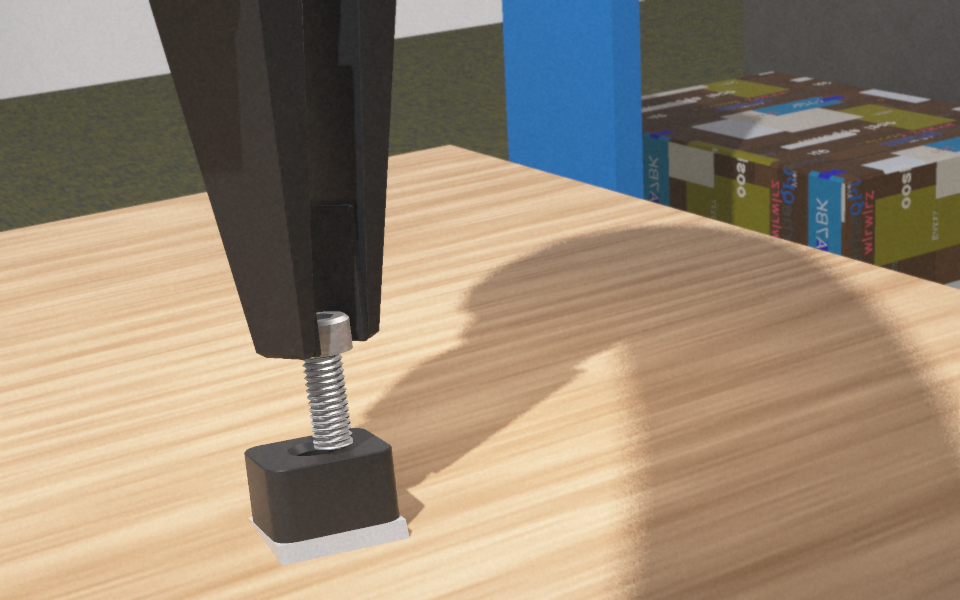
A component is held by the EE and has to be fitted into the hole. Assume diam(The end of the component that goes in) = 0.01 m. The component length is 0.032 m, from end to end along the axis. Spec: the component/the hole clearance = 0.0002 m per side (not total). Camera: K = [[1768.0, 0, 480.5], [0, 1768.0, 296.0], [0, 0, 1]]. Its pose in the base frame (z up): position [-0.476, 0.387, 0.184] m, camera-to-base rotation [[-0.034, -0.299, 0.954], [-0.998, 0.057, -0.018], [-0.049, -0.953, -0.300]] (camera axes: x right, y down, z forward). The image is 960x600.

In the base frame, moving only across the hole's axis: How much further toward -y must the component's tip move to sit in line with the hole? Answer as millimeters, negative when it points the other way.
-4.8
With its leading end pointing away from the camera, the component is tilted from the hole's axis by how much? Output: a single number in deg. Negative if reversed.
0
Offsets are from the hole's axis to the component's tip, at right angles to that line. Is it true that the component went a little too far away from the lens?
No
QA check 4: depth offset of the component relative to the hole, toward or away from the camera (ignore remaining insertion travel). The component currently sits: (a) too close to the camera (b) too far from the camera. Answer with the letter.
a
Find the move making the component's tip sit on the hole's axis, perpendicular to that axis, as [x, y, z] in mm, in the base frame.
[3.8, 4.8, -0.7]
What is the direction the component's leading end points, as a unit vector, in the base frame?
[-0.13, -0.06, -0.99]
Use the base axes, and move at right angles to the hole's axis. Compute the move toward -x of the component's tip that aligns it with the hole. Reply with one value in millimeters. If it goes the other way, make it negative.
-3.8
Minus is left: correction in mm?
-4.5 mm
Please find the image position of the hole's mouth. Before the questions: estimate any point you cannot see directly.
(315, 448)
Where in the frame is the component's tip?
(333, 445)
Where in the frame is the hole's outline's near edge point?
(316, 453)
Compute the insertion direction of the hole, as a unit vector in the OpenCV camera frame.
[0.10, 0.98, 0.17]
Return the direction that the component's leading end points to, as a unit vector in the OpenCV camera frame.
[0.12, 0.98, 0.17]
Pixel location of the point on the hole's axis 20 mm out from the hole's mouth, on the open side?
(305, 368)
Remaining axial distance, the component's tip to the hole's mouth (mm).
1.1 mm
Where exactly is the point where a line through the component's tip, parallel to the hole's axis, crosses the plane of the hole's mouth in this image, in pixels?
(334, 450)
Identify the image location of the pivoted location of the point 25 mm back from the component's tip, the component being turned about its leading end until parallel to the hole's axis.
(321, 345)
